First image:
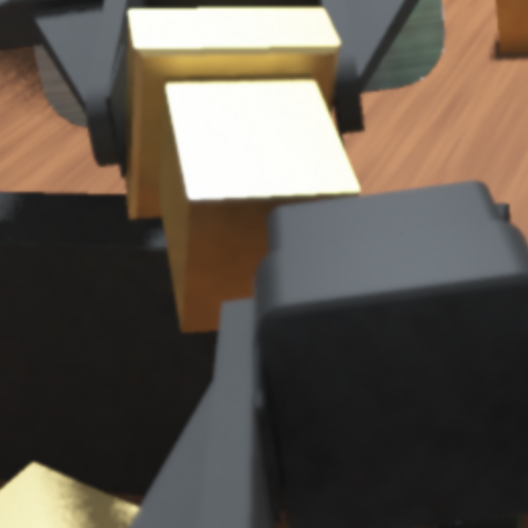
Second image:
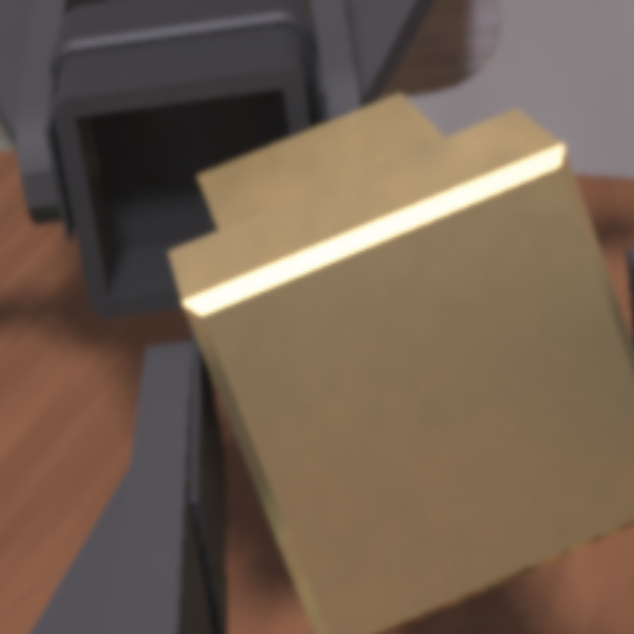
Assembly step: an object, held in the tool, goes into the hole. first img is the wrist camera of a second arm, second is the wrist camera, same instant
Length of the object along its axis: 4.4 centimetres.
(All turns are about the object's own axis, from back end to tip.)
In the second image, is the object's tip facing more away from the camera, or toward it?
away
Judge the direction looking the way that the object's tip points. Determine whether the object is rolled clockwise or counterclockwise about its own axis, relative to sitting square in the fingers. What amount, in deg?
counterclockwise, 12°
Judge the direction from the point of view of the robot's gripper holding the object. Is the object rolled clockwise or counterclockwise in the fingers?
counterclockwise
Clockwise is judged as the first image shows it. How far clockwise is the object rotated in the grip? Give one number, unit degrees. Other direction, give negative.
12
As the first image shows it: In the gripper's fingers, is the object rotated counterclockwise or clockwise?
clockwise
